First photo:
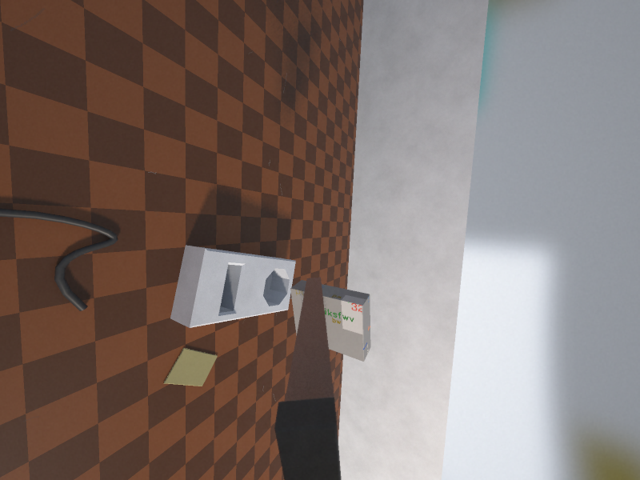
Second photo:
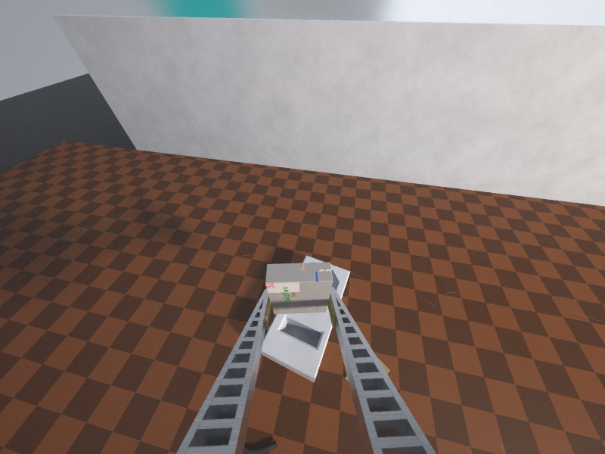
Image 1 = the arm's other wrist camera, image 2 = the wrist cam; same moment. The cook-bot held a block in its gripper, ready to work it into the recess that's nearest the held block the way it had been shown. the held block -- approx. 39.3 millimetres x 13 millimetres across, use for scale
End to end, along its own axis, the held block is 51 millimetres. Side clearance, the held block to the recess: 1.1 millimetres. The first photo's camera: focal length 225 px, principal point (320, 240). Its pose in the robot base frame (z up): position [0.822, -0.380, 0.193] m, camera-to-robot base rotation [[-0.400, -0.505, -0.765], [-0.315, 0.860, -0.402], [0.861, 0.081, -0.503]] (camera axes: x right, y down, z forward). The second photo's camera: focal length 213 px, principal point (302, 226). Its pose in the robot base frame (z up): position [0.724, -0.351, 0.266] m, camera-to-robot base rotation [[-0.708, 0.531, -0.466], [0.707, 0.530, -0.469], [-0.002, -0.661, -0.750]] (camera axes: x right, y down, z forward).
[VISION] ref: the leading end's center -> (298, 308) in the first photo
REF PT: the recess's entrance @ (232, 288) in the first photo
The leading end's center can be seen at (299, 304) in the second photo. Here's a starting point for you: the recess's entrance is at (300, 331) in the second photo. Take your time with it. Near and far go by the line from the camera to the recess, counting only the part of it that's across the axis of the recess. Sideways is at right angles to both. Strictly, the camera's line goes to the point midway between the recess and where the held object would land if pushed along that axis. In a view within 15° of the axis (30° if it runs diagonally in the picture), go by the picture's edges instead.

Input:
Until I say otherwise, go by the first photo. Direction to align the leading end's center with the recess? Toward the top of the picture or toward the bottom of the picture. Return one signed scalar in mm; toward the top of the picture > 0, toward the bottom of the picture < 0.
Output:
0.7

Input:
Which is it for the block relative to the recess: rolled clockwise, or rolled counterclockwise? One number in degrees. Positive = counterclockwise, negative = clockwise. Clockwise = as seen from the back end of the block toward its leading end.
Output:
26

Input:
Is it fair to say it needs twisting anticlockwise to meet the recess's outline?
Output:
No
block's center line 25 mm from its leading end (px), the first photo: (329, 317)
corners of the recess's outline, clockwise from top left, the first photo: (229, 264), (243, 265), (235, 311), (220, 313)
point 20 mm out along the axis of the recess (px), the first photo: (248, 293)
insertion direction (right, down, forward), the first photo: [-0.86, -0.08, 0.50]
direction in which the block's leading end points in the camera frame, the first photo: [-0.86, -0.08, 0.50]
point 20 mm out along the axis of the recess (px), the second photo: (300, 324)
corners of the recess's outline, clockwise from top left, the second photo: (286, 315), (321, 332), (316, 347), (279, 329)
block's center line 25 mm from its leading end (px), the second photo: (299, 290)
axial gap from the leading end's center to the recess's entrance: 73.0 mm
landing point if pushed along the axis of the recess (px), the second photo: (300, 332)
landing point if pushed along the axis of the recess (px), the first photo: (231, 289)

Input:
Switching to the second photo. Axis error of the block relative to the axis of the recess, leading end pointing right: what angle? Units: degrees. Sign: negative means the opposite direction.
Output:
0
